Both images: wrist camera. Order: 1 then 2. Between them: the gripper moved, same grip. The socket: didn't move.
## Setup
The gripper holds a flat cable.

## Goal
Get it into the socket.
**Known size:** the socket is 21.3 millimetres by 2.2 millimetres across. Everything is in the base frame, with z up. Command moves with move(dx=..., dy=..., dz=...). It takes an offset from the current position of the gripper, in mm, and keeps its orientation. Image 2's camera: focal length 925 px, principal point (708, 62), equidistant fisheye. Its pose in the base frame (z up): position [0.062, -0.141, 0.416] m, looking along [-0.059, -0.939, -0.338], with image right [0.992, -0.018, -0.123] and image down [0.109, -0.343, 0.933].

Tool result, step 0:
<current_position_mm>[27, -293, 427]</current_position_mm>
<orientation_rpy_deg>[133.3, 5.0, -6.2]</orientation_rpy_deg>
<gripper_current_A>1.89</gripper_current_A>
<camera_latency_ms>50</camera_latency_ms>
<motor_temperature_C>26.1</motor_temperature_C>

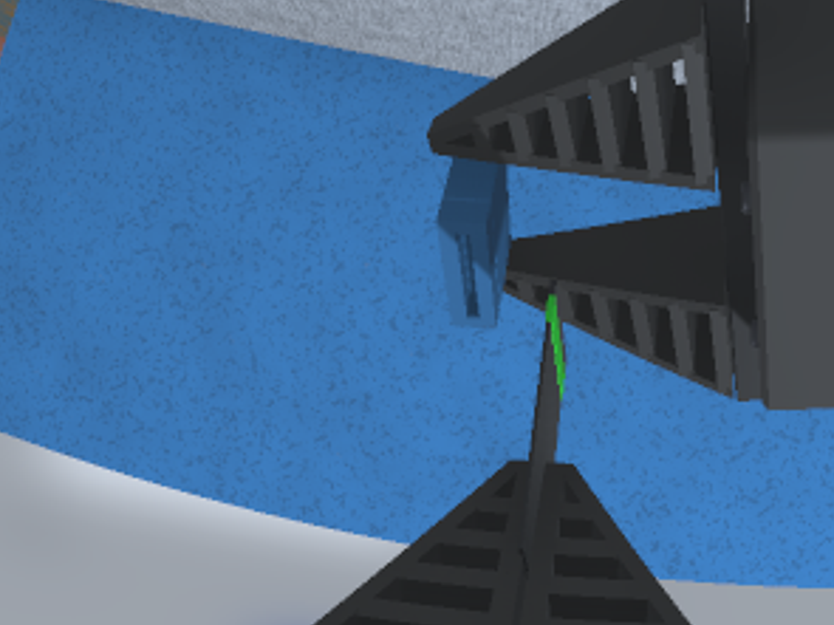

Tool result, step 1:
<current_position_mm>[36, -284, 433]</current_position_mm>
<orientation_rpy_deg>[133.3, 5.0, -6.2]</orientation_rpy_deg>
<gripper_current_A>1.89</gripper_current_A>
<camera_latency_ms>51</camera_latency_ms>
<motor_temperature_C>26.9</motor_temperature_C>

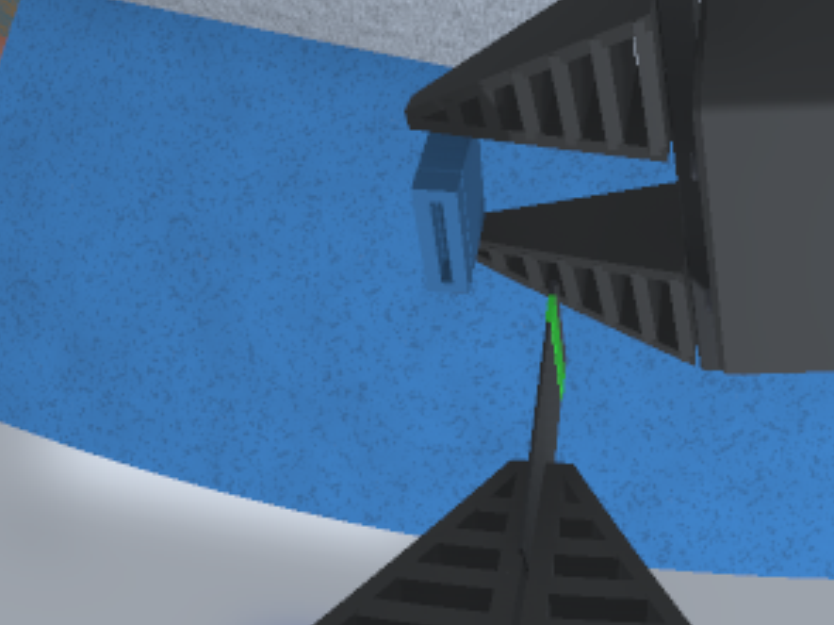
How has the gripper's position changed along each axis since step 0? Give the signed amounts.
[9, 9, 6]
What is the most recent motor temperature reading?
26.9 C
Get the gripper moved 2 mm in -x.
move(dx=-2, dy=0, dz=0)
